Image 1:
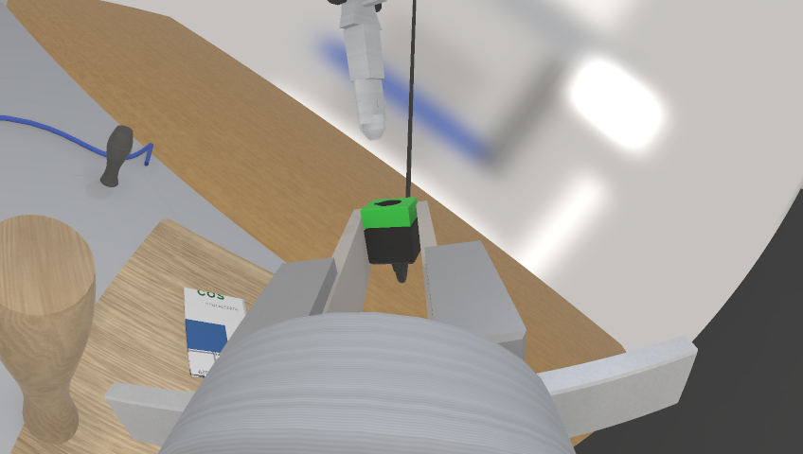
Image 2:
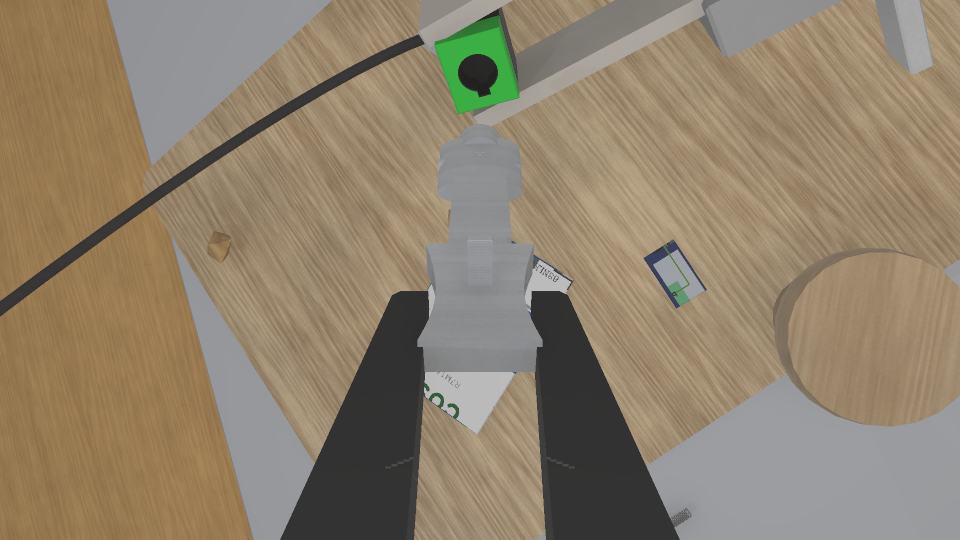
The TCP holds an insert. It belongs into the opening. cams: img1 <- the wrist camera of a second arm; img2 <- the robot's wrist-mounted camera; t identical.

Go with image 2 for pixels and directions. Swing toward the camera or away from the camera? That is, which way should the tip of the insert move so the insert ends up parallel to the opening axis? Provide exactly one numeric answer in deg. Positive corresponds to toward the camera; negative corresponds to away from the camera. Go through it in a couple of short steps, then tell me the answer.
Tip at (480, 133)
50 mm back along its center line: (480, 274)
If it were straight, that would be at (480, 274)
The difference has a component of 0.0 px toward the camera
At about 4.36 px/mm, that's 0.0 / 4.36 = 0.0 mm
Its back end leans asin(0.0 / 50) = 0° that way
=> 0
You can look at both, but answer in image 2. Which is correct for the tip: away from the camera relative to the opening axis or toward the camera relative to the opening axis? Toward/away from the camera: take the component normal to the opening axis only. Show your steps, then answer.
Image 2: tip at (480, 133), opening at (477, 73)
Image 1: tip at (375, 139), opening at (389, 202)
Let g be the gap along the axis, d the offset away from image 2's camera, and s the offset to the right in image 2
s ≈ 0.5 mm
In image 2 it looks 13.2 mm out along the axis: 0.43 g + 0.9 d = 13.2
In image 1 it looks 25.7 mm out along the axis: 0.98 g + 0.12 d - 0.18 s = 25.7
Solving: g = 26.0 mm, d = 2.2 mm
=> Away
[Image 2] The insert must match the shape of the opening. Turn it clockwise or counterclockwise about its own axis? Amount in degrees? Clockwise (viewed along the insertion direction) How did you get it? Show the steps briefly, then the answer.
Across its tip, its midline runs from (471, 133) to (488, 133)
Matched to the opening, that would run from (471, 135) to (488, 130)
So it's rolled about 16° clockwise
=> Counterclockwise, 16 degrees
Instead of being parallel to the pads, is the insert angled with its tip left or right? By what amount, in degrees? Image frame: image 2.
0 degrees
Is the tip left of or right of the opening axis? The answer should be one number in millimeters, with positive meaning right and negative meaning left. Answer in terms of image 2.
0.5
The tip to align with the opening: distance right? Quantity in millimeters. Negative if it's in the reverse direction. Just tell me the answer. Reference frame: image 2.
-0.5
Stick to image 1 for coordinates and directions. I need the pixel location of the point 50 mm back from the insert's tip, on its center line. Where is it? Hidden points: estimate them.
(360, 18)
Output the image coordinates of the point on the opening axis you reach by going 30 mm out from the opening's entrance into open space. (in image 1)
(379, 129)
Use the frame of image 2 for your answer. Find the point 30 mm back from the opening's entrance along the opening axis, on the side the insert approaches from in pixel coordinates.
(477, 132)
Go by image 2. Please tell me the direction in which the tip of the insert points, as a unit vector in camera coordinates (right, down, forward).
[0.00, -0.63, 0.77]
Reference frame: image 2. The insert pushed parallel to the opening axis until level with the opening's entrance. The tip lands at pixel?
(480, 81)
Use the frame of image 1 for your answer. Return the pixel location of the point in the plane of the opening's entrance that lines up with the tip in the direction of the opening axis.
(384, 203)
